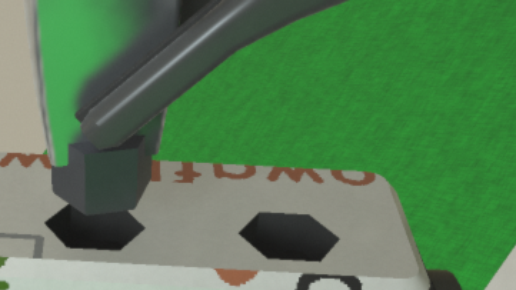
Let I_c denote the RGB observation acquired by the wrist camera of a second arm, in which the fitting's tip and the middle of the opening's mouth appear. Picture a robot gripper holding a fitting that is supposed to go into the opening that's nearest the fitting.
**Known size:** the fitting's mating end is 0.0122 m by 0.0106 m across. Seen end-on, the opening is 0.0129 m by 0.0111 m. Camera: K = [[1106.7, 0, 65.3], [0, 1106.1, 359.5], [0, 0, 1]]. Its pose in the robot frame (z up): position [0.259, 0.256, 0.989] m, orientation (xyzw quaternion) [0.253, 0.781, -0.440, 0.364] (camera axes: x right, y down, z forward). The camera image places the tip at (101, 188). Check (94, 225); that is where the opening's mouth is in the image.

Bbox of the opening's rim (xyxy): [46, 202, 142, 250]
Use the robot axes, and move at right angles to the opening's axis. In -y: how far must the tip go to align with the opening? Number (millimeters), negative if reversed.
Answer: +1.8
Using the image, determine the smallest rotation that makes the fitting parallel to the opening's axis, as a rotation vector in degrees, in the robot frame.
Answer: [3, -4, 5]
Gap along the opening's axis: 6.4 mm
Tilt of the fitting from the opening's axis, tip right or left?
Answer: Right
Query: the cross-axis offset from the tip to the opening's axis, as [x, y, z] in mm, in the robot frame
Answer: [0.0, -1.8, 0.5]
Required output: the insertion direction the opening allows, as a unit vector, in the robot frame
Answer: [0.80, -0.16, -0.58]
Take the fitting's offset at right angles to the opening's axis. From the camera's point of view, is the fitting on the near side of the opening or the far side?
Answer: The near side.
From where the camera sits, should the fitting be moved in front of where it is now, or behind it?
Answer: behind
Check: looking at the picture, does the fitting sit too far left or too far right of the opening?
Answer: Too far right
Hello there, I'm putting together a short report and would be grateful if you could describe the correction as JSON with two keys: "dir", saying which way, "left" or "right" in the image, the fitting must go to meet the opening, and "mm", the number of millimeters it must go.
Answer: {"dir": "left", "mm": 0.6}
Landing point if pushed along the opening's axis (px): (99, 233)
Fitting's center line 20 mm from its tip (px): (101, 35)
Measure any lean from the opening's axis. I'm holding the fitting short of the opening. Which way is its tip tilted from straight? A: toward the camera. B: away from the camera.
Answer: B
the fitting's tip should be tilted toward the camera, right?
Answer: yes
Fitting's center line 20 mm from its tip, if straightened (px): (111, 28)
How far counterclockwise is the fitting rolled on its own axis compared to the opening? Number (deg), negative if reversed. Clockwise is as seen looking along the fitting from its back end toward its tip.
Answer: +13
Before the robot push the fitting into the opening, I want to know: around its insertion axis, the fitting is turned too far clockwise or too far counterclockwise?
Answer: Too far counterclockwise
